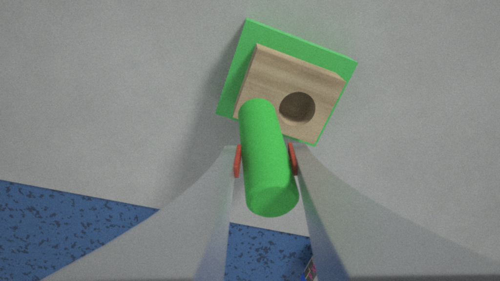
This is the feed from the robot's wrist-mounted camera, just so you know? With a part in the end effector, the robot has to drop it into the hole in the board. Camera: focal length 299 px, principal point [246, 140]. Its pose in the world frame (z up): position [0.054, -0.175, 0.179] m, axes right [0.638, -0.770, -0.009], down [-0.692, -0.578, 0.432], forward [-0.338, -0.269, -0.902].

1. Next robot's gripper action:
Swing the part's tail end 11.4° to the near side, pivoting on its leading end. Shift the part 19.4 mm right and 6.2 mm to the far side. Then push it straight in.
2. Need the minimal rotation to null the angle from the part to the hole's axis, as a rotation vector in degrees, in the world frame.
[-10, 5, 0]
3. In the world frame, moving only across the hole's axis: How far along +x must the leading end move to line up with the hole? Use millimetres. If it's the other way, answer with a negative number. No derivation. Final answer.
12.3
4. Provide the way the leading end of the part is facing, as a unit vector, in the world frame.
[0.09, 0.18, -0.98]
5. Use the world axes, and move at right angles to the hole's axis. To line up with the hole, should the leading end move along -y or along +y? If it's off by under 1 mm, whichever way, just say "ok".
-y
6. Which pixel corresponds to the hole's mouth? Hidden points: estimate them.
[297, 109]
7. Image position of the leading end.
[256, 113]
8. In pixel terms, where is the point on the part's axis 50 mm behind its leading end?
[270, 189]
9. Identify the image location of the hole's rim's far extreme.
[300, 125]
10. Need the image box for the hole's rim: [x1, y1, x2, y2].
[278, 91, 315, 126]
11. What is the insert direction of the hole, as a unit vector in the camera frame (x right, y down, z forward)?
[0.01, -0.43, 0.90]
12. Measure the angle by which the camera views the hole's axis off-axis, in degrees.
21.6°
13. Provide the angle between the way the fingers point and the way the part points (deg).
16.0°
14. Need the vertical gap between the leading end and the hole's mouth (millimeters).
7.6 mm
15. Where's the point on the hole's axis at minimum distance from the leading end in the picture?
[299, 115]
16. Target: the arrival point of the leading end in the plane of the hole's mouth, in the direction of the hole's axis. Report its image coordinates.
[256, 107]
